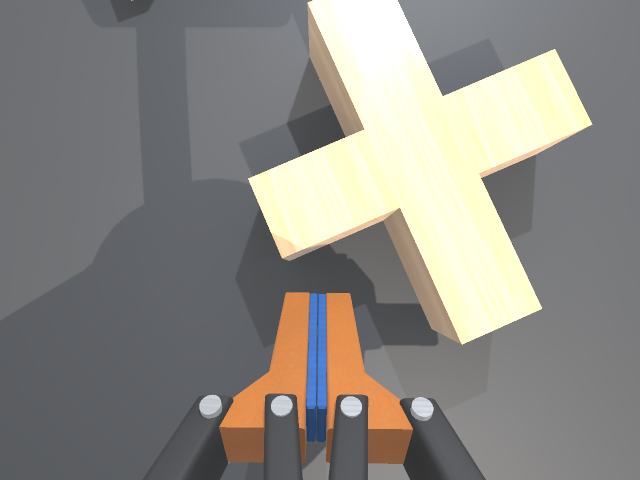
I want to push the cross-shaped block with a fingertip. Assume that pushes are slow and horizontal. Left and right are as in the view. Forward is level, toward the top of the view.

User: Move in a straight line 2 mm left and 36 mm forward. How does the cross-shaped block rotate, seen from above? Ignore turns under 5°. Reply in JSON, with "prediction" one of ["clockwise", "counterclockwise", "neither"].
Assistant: {"prediction": "clockwise"}

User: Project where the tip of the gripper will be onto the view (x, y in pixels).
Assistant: (312, 192)

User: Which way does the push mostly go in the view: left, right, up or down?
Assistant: up

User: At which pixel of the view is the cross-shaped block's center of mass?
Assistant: (409, 165)

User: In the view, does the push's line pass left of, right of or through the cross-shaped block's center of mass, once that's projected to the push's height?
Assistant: Left of it
